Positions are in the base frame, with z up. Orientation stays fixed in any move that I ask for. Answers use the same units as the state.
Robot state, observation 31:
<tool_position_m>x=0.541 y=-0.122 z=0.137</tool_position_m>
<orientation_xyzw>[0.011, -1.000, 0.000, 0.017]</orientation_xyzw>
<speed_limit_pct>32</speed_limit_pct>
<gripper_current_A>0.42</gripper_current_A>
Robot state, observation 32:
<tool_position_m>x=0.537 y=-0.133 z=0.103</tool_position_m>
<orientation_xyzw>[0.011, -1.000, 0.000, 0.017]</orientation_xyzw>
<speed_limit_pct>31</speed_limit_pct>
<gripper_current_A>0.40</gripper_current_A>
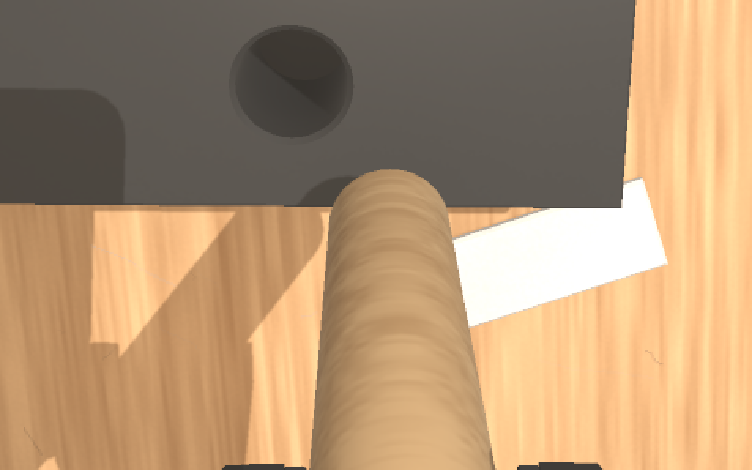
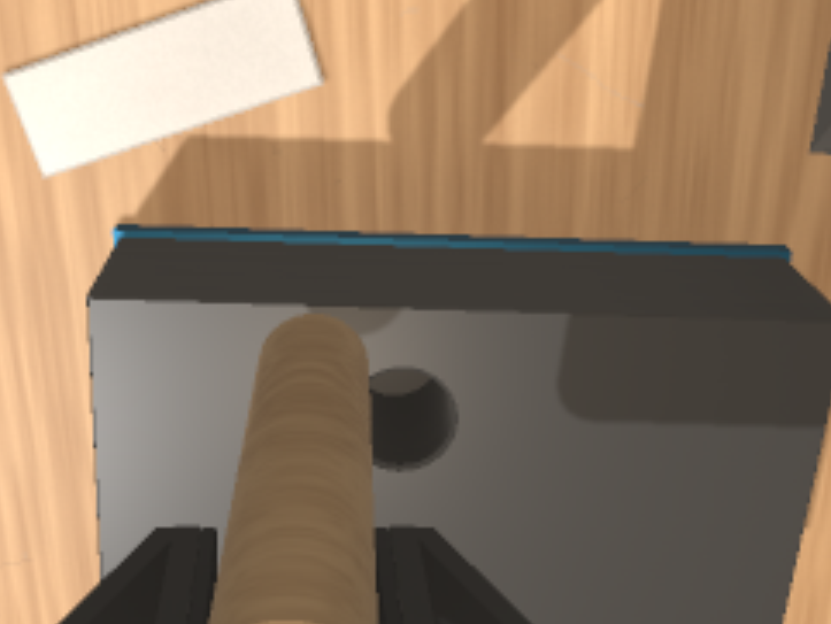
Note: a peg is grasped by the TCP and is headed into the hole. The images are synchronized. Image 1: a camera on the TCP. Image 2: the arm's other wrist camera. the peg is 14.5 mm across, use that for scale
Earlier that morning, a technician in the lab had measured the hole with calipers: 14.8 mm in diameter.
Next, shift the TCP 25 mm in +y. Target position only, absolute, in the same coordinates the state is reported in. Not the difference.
x=0.537 y=-0.108 z=0.103
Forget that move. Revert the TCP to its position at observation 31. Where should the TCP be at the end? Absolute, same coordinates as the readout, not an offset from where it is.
x=0.541 y=-0.122 z=0.137
